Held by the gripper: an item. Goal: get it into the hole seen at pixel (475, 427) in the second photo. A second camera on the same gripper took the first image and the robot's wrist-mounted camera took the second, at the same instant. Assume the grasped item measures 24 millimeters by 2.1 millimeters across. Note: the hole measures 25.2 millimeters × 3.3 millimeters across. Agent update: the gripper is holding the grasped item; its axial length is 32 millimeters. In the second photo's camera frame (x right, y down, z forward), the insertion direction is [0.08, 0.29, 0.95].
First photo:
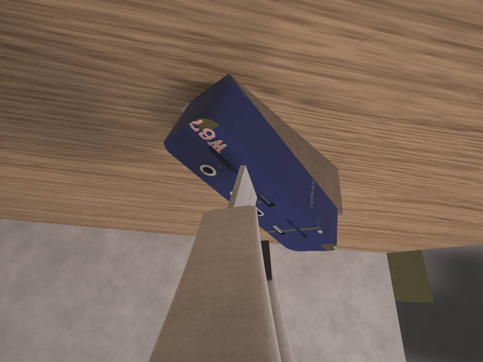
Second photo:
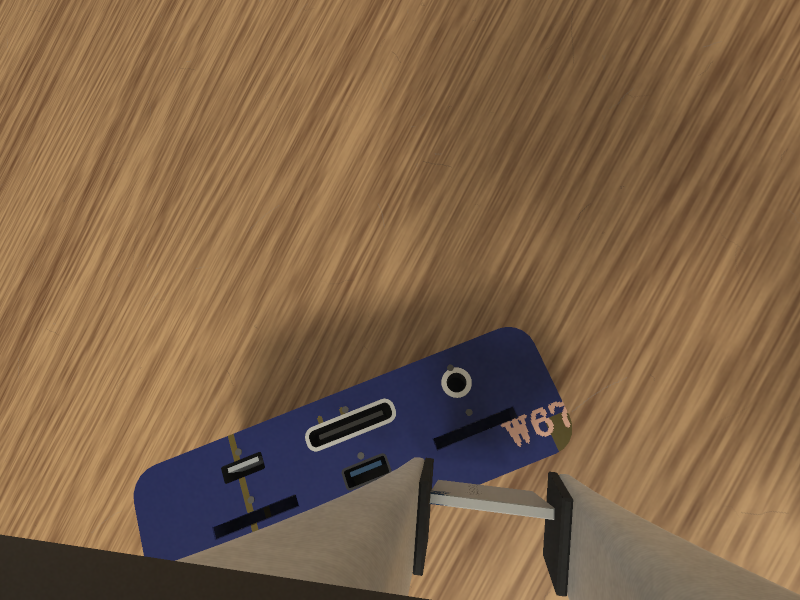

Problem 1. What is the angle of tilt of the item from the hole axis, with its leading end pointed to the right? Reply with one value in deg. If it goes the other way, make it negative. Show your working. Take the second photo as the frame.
Leading end at (484, 489)
30 mm back along its center line: (490, 504)
If it were straight, that would be at (497, 502)
The difference has a component of 7.2 px to the left
At about 5.1 px/mm, that's 7.2 / 5.1 = 1.4 mm
Its tail end leans asin(1.4 / 30) = 3° that way, so its leading end points to the right
Answer: 3
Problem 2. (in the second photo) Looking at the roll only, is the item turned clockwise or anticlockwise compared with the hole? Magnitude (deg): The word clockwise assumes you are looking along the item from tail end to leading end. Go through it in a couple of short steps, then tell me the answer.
Across its leading end, its midline runs from (437, 483) to (532, 495)
Matched to the hole, that would run from (441, 506) to (527, 472)
So it's rolled about 27° clockwise
Answer: Clockwise, 27 degrees
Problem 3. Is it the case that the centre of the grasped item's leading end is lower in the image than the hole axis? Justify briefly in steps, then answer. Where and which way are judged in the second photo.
Leading end at (484, 489), hole at (475, 427)
Gap along the axis ≈ 12.1 mm
Pushed straight in, it lands at (480, 486)
Its miss has a component of 58.2 px toward the bottom of the picture
Scale that way ≈ 3.68 px/mm
Offset = 58.2 / 3.68 = 15.8 mm
Answer: Yes
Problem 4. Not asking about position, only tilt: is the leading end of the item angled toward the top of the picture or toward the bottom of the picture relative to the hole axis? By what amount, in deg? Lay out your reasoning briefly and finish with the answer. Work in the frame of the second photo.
Leading end at (484, 489)
30 mm back along its center line: (490, 504)
If it were straight, that would be at (497, 502)
The difference has a component of 2.7 px toward the bottom of the picture
At about 5.46 px/mm, that's 2.7 / 5.46 = 0.5 mm
Its tail end leans asin(0.5 / 30) = 1° that way, so its leading end points toward the top of the picture
Answer: Up, 1 degree
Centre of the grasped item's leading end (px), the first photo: (249, 182)
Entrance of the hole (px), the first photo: (226, 163)
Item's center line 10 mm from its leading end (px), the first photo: (244, 202)
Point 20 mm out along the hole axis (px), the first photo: (212, 197)
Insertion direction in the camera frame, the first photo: [0.27, -0.77, 0.58]
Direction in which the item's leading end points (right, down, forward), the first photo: [0.24, -0.80, 0.55]
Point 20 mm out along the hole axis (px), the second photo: (480, 424)
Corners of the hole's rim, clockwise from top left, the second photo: (433, 438), (513, 406), (517, 417), (437, 449)
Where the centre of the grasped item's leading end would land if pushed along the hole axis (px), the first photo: (256, 161)
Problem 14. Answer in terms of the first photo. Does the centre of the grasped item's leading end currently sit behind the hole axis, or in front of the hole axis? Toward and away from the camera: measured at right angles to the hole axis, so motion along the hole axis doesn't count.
In front
